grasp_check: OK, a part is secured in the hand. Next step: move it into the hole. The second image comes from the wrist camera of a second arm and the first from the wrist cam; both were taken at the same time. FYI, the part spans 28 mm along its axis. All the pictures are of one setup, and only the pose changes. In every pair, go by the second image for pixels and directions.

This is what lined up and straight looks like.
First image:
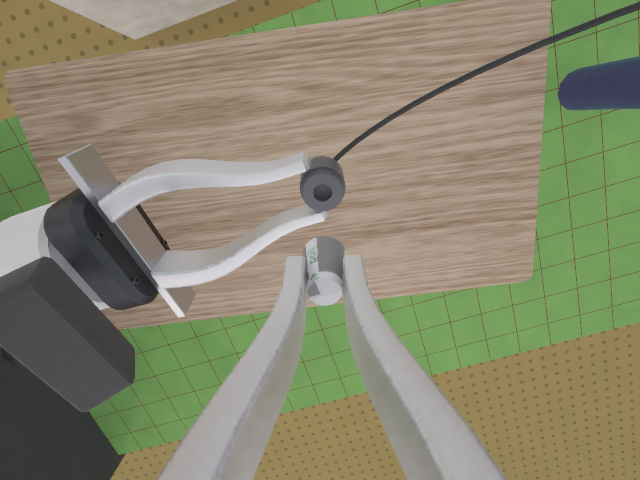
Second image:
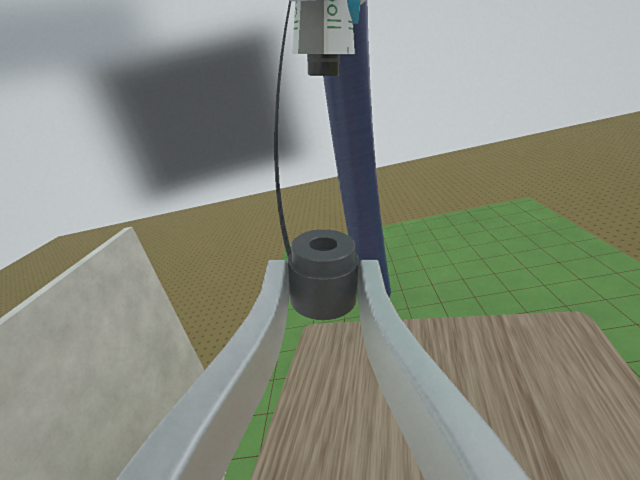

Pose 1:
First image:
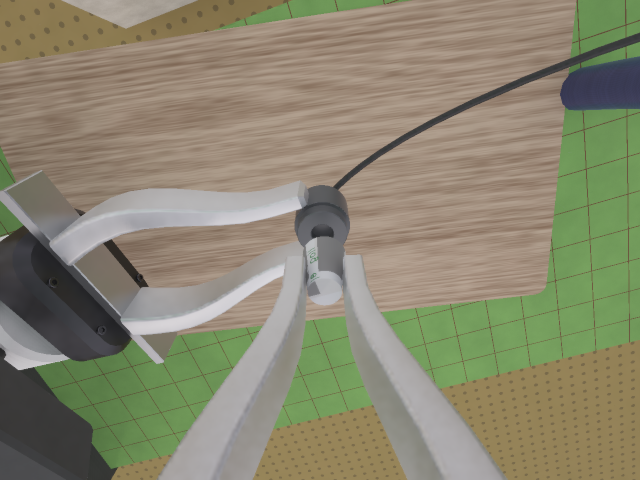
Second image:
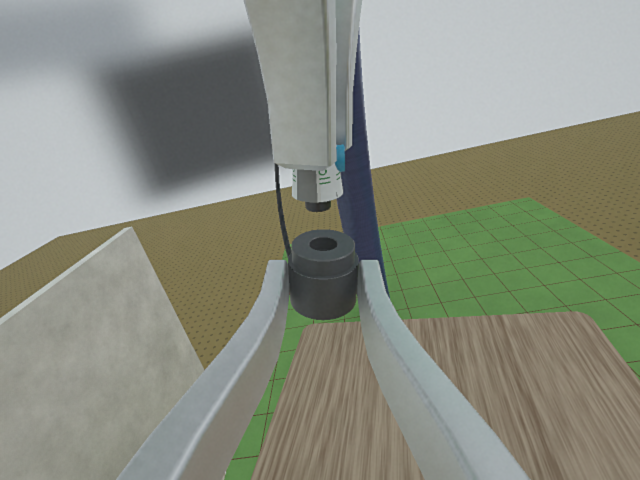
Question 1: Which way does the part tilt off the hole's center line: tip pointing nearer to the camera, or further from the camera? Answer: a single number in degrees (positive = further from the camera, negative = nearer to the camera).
-1
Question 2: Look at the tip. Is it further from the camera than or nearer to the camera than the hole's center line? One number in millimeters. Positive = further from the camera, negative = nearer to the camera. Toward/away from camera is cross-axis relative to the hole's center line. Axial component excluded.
1.2
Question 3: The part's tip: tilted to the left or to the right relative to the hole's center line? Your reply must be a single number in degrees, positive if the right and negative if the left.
3
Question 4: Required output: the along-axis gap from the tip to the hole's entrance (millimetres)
13.2
